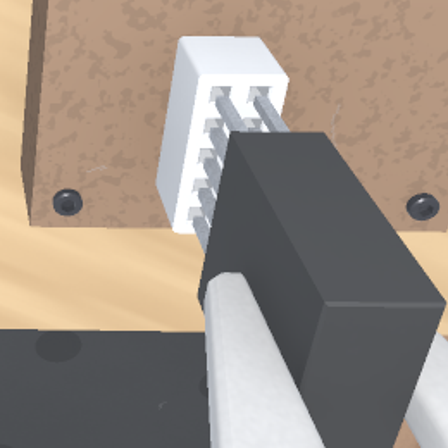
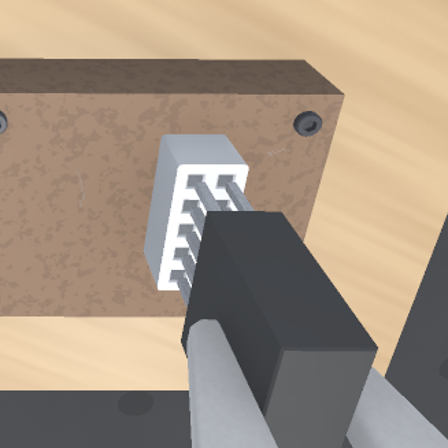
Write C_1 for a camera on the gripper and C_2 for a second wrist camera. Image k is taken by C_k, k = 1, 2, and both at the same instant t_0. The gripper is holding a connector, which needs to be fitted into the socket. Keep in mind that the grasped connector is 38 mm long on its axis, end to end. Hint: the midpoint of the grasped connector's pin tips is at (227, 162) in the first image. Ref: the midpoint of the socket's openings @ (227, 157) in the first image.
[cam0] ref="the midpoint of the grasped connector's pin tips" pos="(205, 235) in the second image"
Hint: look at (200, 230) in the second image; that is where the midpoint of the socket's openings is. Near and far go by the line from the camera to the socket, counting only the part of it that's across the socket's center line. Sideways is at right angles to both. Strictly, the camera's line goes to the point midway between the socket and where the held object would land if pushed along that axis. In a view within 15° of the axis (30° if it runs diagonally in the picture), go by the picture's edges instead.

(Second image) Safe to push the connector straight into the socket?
Yes. It's lined up and straight, so guide it straight in.
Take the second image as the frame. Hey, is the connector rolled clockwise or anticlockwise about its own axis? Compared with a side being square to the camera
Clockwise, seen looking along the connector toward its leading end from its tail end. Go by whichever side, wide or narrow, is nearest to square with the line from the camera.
clockwise
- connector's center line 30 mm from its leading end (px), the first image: (320, 339)
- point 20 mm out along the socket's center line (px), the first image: (282, 263)
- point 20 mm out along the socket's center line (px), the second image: (244, 314)
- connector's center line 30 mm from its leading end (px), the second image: (278, 376)
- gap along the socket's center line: 1.2 mm
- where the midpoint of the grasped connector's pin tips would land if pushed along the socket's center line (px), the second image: (203, 231)
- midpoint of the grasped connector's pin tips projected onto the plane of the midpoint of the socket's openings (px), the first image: (225, 157)
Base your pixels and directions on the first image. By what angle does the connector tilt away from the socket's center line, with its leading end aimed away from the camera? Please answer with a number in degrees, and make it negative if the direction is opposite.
0
